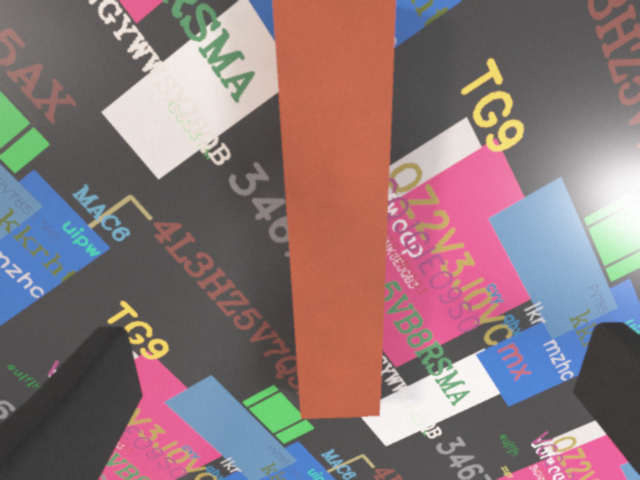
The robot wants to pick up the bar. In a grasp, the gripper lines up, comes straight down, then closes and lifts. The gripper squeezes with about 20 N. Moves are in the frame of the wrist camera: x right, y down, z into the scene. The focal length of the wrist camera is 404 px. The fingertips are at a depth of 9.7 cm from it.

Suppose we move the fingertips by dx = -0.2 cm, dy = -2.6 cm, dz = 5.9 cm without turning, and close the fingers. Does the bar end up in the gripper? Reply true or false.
true
